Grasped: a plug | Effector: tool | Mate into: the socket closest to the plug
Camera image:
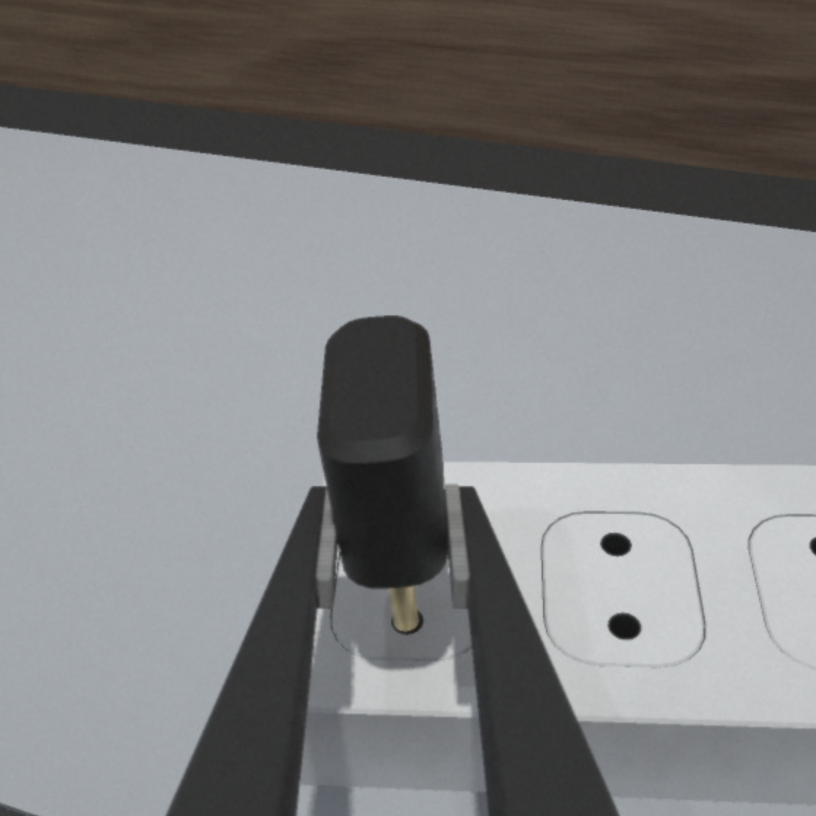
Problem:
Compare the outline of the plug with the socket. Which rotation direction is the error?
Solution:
Counterclockwise

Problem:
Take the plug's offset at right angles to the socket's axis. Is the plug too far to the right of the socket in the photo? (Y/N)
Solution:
N

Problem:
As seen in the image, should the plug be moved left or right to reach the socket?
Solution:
Right

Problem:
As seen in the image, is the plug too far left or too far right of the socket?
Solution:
Too far left

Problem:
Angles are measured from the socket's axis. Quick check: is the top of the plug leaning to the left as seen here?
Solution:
Yes.

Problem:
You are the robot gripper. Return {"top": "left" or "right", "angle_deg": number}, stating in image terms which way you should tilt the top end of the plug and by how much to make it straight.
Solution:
{"top": "right", "angle_deg": 3}

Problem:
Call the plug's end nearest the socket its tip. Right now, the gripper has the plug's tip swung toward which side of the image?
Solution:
Right

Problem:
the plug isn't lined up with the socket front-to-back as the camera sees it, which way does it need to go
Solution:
back, away from the camera

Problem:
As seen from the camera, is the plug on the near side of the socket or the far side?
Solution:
near

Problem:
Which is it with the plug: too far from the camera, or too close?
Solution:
Too close to the camera, 6.6 mm.

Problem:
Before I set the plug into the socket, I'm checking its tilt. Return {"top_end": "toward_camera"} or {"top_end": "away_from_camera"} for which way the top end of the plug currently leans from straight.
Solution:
{"top_end": "away_from_camera"}

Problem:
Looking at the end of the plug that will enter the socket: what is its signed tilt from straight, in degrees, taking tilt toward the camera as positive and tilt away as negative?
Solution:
4°

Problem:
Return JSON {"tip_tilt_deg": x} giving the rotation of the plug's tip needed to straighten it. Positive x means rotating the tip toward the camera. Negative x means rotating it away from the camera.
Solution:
{"tip_tilt_deg": -4}
